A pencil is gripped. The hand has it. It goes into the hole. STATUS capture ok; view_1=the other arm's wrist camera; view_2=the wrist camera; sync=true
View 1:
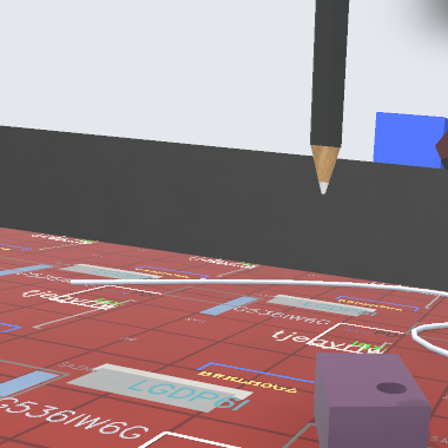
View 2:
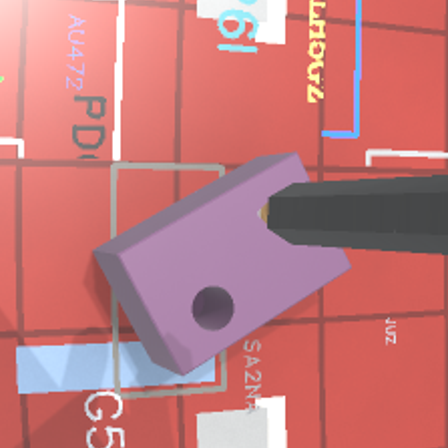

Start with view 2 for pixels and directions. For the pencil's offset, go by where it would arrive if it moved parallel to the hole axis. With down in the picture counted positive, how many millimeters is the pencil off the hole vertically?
-22.1 mm
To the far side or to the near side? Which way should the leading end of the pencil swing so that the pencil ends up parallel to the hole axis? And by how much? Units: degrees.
0°
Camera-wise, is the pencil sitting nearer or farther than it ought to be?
nearer
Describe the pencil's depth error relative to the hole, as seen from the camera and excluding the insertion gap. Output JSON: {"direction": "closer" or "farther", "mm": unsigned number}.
{"direction": "closer", "mm": 18.9}
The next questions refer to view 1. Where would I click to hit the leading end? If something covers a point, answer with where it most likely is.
(323, 193)
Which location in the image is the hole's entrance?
(391, 388)
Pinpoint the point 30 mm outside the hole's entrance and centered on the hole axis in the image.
(398, 310)
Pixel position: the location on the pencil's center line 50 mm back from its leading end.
(331, 24)
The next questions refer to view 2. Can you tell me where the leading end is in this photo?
(260, 213)
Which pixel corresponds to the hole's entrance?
(213, 308)
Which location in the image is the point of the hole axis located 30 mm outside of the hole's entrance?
(257, 319)
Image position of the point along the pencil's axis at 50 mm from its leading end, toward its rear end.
(390, 214)
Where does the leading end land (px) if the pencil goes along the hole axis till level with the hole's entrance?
(156, 212)
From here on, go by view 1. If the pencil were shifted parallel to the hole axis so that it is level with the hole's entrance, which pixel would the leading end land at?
(314, 390)
